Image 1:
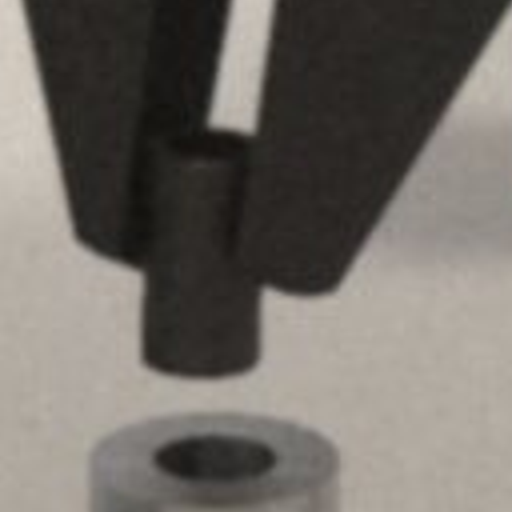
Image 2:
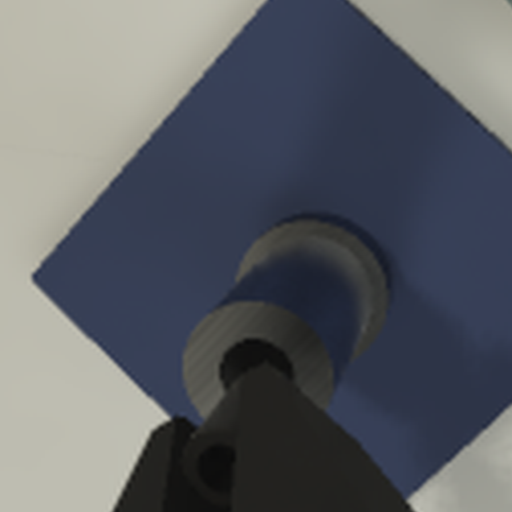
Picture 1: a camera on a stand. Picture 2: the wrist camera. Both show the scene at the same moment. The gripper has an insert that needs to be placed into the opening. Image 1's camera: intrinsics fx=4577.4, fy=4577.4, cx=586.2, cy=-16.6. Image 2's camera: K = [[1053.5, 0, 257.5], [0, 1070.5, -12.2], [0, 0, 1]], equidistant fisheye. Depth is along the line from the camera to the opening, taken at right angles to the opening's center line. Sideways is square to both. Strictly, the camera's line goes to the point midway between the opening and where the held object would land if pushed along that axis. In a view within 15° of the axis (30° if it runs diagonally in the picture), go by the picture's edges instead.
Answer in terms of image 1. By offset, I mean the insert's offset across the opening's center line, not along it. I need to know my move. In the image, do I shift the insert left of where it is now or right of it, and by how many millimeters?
Right of it, 1.0 mm
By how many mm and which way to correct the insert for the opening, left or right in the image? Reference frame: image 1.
1.0 mm right
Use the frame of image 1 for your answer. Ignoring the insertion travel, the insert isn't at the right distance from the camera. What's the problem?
It's too far from the camera.
